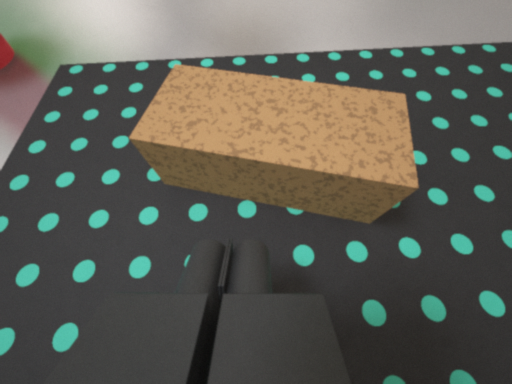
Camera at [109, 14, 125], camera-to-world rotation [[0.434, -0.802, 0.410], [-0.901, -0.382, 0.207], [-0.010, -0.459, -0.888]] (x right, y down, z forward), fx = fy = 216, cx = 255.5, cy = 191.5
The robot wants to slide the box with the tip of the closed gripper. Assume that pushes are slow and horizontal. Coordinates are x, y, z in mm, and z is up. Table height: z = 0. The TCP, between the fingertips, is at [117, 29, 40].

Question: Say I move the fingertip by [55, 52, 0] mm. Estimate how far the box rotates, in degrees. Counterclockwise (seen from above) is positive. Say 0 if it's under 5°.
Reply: -22

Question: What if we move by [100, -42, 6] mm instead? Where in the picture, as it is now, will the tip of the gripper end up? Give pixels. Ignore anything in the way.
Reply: [400, 112]

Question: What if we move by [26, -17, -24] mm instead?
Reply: [290, 237]

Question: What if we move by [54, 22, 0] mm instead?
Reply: [244, 140]

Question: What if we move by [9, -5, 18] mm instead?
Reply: [251, 233]
